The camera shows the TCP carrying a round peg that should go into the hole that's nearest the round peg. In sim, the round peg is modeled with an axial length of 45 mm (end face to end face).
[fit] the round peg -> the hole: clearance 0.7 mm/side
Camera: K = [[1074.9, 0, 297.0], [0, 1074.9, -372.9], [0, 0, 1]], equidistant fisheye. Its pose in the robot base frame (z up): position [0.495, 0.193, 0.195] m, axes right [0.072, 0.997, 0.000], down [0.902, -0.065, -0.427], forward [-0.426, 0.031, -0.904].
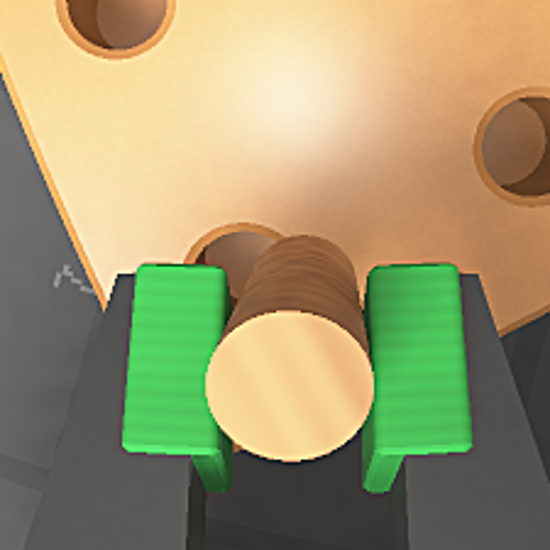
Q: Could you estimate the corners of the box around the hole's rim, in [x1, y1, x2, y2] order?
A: [190, 232, 298, 332]

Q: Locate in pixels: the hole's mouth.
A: (244, 283)

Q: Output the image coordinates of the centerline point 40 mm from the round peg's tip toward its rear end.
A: (292, 370)

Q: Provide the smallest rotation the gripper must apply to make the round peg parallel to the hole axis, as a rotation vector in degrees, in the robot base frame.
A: [-2, 0, 0]

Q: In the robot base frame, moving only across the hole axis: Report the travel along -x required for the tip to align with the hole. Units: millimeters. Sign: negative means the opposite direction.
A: -2

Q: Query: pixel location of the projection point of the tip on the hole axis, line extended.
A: (238, 301)

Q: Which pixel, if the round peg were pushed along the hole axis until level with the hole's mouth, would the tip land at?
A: (303, 267)

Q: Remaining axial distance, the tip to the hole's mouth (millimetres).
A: Hard to tell when looking along the axis: about 10 to 25 mm. A look from the side would help.

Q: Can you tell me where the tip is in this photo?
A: (303, 284)

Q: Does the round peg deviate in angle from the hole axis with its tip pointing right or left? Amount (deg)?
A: Right, 1.6°

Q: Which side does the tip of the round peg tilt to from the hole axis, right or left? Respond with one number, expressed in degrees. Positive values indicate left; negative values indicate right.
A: -1.6

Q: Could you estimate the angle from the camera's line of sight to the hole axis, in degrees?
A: 10.0°

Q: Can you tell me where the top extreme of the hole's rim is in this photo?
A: (244, 232)

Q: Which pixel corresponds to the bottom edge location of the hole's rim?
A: (243, 332)

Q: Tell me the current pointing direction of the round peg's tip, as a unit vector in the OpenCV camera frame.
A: [0.03, 0.43, 0.90]

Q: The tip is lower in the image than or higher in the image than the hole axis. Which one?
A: Higher

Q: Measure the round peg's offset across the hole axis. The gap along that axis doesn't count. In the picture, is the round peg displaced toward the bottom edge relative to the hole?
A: No

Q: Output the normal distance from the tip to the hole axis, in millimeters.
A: 7 mm
